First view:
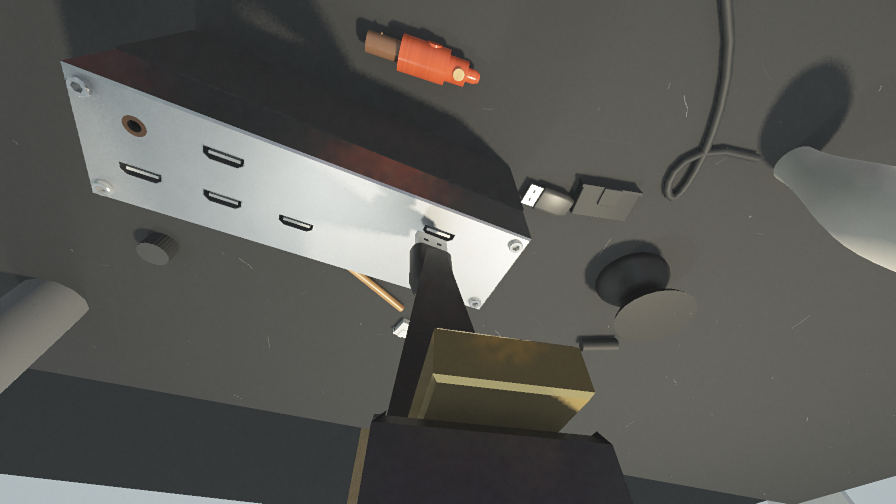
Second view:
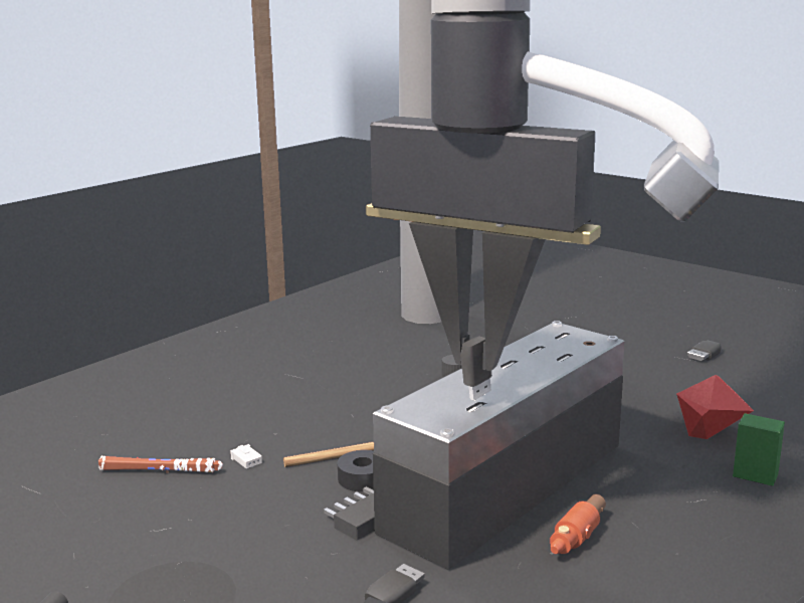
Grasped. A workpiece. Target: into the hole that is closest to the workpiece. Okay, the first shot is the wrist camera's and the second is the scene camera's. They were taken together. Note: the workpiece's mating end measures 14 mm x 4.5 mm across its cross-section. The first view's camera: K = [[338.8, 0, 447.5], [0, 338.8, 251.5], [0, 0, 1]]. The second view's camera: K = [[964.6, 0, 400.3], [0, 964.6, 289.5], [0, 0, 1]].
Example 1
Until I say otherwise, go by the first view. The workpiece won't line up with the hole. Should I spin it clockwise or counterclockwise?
Spin it 6° counterclockwise.

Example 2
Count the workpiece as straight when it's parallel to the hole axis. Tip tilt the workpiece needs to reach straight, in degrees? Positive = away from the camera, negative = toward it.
+5°

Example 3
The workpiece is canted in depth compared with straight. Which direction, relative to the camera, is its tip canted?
Toward the camera

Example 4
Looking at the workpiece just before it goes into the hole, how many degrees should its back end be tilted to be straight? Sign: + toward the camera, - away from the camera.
+5°

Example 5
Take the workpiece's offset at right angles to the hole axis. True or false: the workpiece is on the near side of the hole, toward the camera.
True

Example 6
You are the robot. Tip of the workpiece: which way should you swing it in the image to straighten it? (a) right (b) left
a

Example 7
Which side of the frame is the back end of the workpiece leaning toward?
Right

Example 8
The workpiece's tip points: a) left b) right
a

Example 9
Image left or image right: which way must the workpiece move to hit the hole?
Image right

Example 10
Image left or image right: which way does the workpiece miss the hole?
Image left

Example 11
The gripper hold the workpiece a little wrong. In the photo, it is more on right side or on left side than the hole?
Left side
